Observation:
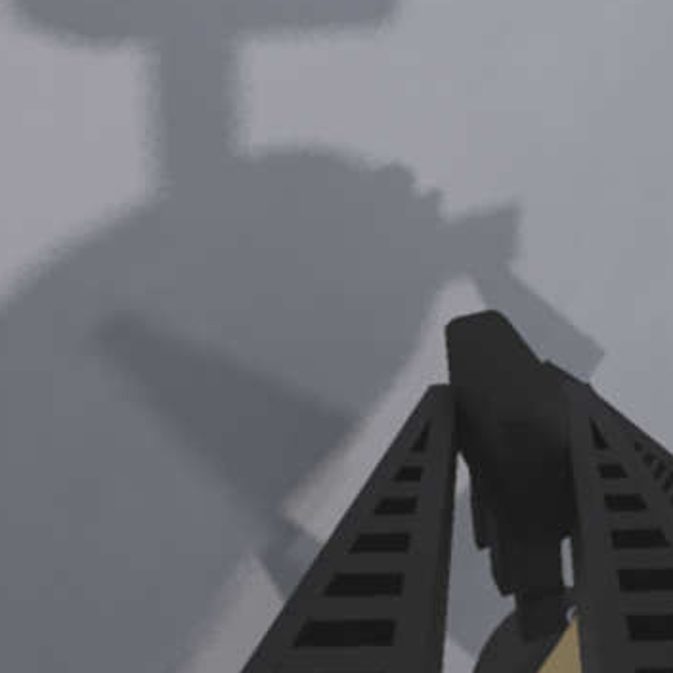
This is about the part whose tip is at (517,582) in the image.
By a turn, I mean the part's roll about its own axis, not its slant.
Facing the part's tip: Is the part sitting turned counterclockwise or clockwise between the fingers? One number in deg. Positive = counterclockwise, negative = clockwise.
-19.8
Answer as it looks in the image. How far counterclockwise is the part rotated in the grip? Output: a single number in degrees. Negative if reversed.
19.8
